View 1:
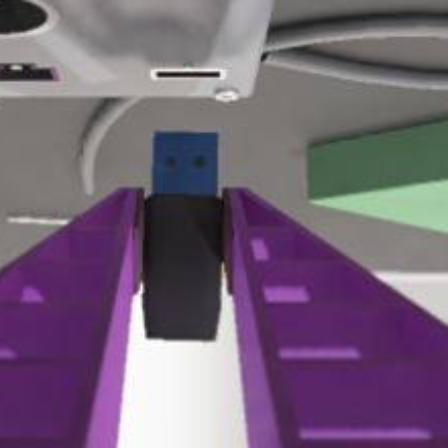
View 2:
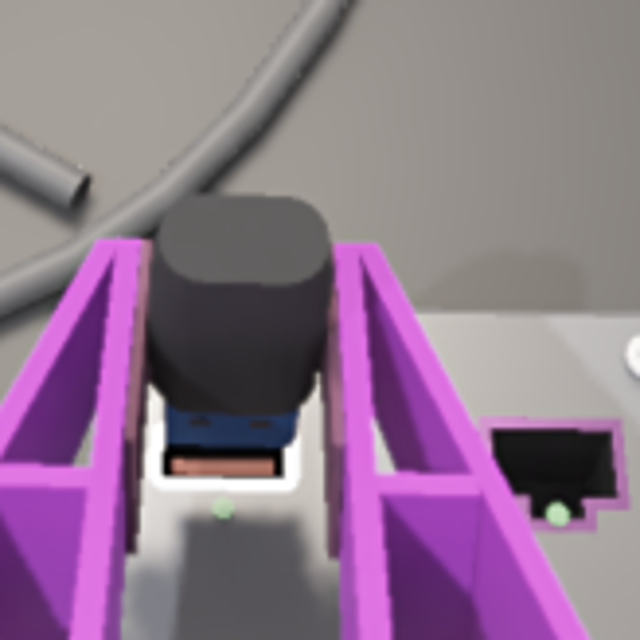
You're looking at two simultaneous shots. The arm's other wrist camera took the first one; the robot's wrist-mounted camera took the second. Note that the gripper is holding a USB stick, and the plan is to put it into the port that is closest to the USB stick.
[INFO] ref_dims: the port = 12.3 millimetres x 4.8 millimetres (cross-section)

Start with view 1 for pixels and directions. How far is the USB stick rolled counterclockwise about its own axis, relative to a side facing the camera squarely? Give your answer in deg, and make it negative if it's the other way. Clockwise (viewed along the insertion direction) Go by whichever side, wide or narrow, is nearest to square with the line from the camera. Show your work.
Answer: Across its tip, its midline runs from (153, 133) to (218, 135)
Square to the camera, that would run from (153, 133) to (218, 135)
So it's rolled about 0°
Answer: 0
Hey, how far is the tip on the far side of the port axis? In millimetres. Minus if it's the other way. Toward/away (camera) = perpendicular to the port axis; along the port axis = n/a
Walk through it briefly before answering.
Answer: View 1: tip at (185, 134), port at (188, 74)
View 2: tip at (229, 422), port at (224, 456)
Let g be the gap along the axis, d the offset away from view 1's camera, and s the offset to the right in view 1
s ≈ -0.4 mm
In view 1 it looks 11.1 mm out along the axis: 0.95 g + 0.3 d = 11.1
In view 2 it looks 3.0 mm out along the axis: 0.34 g + 0.94 d + 0.01 s = 3.0
Solving: g = 12.1 mm, d = -1.2 mm
Answer: -1.2
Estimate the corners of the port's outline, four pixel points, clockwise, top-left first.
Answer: (155, 70), (221, 70), (220, 78), (156, 78)
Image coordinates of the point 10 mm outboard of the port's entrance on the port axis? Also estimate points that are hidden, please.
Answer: (188, 125)
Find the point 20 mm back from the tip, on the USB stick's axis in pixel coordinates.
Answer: (183, 241)
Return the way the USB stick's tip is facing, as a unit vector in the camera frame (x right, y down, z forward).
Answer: [0.03, -0.98, 0.20]
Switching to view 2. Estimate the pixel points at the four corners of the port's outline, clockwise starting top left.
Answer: (161, 430), (287, 433), (287, 481), (159, 478)
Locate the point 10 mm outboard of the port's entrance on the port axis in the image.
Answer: (224, 417)
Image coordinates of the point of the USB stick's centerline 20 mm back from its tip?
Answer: (236, 334)
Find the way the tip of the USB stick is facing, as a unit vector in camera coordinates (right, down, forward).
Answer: [-0.02, 0.56, 0.83]
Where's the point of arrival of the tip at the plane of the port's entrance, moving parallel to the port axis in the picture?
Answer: (228, 468)
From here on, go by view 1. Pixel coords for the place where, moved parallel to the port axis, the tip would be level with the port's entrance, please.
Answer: (185, 72)
